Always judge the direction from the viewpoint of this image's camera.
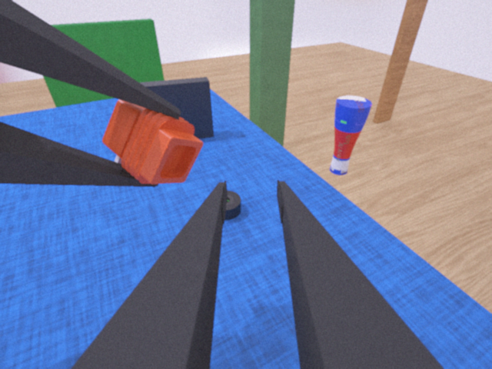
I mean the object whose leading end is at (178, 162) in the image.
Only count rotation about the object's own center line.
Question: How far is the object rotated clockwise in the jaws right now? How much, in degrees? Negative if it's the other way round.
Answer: +9
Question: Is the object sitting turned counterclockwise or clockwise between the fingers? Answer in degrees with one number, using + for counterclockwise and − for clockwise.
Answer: -9
